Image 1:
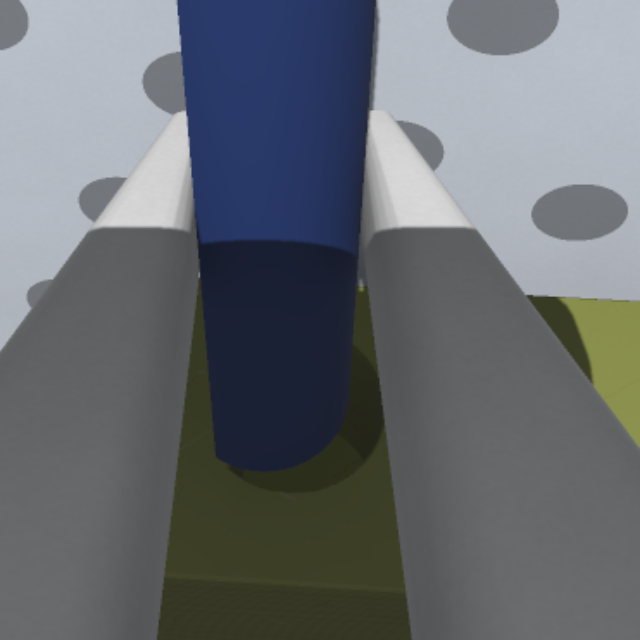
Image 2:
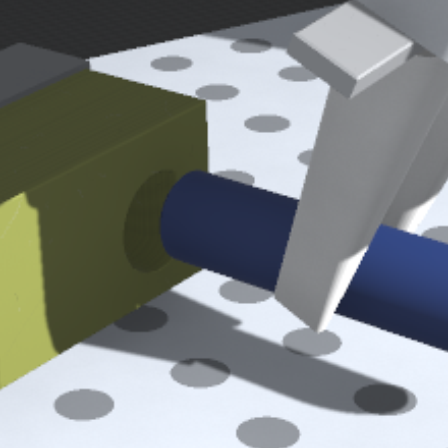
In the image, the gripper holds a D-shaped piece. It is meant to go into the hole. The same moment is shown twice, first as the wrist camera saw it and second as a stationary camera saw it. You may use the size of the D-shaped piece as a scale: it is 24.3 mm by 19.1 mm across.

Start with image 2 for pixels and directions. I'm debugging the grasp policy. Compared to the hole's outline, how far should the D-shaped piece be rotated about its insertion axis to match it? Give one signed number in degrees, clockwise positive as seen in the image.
4°
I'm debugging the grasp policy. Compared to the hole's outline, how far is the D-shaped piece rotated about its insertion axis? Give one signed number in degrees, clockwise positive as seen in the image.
-4°
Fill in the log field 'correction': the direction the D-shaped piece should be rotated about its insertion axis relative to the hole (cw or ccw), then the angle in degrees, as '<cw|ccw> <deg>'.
cw 4
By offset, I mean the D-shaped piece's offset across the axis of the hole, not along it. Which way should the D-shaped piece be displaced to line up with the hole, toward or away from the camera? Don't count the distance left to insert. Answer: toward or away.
toward
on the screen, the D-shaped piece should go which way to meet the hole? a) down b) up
a
